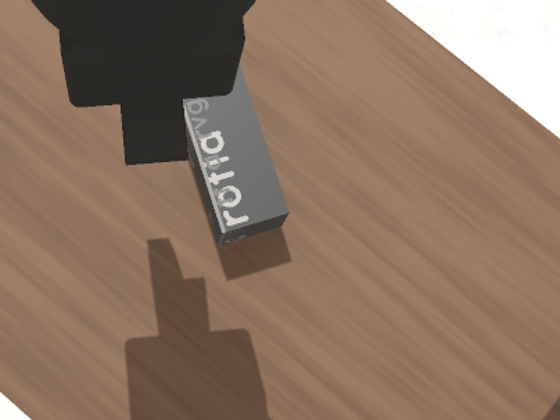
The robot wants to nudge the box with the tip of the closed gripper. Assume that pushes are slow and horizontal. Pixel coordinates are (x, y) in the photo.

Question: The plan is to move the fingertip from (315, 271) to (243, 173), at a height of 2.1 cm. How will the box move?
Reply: It slides along with almost no turn.
